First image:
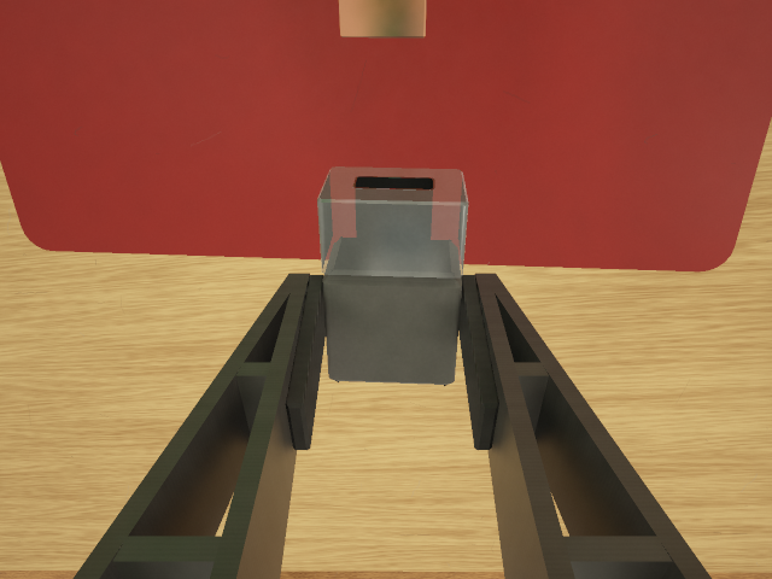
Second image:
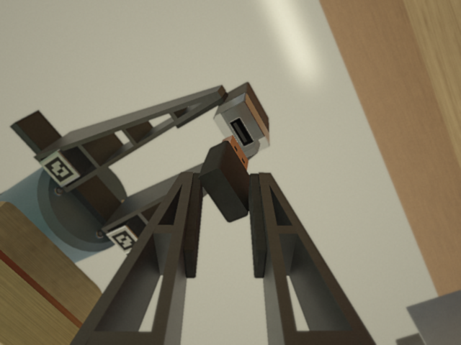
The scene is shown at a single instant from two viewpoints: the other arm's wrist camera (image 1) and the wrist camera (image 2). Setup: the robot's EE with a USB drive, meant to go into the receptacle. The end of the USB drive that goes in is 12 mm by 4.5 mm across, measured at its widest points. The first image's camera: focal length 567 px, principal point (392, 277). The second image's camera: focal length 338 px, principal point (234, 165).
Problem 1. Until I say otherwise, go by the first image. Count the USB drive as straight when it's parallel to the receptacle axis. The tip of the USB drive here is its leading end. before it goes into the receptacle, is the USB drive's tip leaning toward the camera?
no

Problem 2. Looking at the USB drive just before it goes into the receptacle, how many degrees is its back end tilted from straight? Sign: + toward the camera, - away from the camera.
+2°

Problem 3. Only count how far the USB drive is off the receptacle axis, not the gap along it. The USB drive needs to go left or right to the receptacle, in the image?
Right

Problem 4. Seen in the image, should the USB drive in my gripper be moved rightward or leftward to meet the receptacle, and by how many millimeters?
Rightward, 1.7 mm

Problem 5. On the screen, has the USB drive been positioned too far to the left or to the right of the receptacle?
It has been positioned too far to the left.
